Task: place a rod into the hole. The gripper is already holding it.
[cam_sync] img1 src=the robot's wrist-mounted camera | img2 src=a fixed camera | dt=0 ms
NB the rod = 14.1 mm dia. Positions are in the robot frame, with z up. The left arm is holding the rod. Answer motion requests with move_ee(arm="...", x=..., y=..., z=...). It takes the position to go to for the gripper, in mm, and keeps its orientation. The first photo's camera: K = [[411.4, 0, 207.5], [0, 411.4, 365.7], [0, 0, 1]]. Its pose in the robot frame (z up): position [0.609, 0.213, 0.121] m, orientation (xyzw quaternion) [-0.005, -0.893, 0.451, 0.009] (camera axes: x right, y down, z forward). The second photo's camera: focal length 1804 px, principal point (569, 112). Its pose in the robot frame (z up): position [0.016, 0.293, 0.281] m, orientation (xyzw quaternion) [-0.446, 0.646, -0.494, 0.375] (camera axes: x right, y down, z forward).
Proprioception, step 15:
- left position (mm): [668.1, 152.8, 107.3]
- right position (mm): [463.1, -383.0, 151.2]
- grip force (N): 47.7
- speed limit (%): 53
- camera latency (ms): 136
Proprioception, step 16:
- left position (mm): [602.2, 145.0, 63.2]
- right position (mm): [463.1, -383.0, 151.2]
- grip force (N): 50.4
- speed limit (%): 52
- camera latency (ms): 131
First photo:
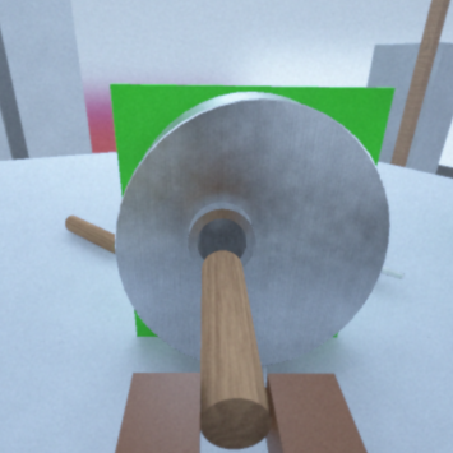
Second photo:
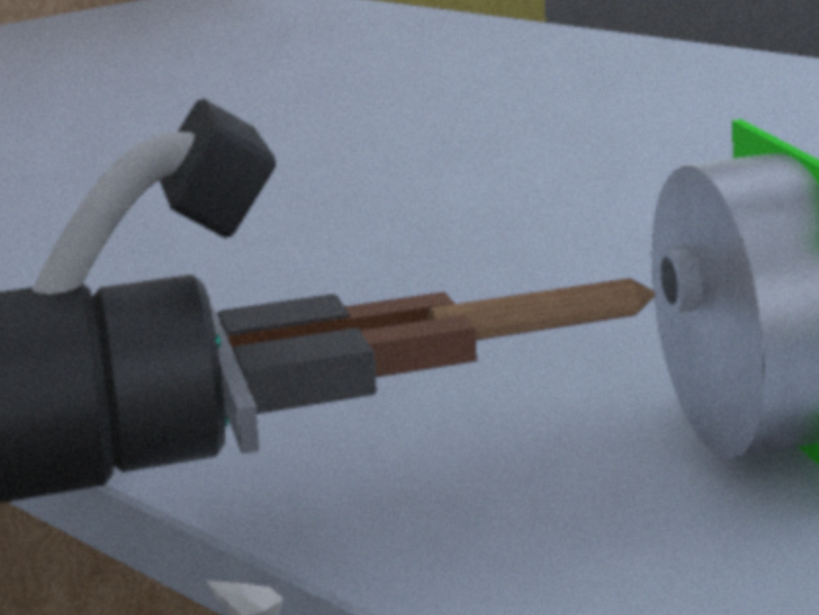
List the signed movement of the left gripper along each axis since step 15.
[-65.9, -7.8, -44.1]

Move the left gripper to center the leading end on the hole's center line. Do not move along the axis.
move_ee(arm="left", x=602.0, y=145.0, z=67.4)
